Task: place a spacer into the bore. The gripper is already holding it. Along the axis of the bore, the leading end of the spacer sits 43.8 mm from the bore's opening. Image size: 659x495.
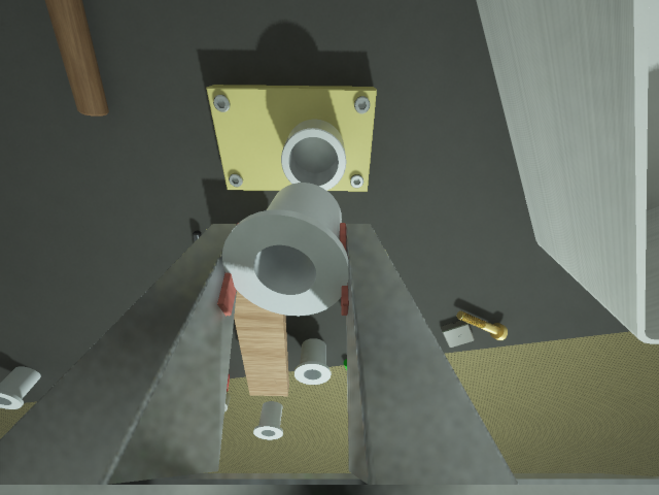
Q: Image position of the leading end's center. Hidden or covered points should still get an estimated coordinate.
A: (305, 216)
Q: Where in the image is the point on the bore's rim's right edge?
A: (338, 166)
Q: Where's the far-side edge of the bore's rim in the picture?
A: (310, 186)
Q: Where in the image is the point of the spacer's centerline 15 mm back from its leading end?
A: (293, 248)
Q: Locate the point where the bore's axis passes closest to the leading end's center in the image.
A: (306, 216)
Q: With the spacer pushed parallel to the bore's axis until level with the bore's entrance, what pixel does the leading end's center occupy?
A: (313, 162)
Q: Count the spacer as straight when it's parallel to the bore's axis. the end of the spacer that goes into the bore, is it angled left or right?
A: right
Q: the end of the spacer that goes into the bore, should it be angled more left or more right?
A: left
